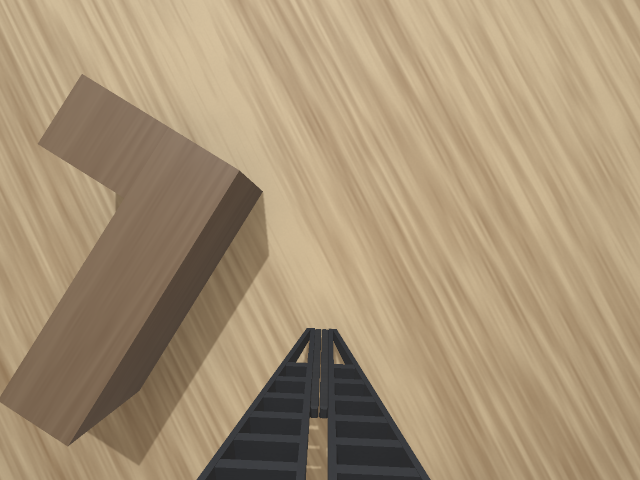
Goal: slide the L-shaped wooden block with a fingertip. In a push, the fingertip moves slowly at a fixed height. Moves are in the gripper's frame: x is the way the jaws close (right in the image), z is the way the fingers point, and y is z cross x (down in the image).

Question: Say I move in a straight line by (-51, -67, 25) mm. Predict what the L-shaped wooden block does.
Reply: It slides, and turns counterclockwise by about 35° (seen from above).
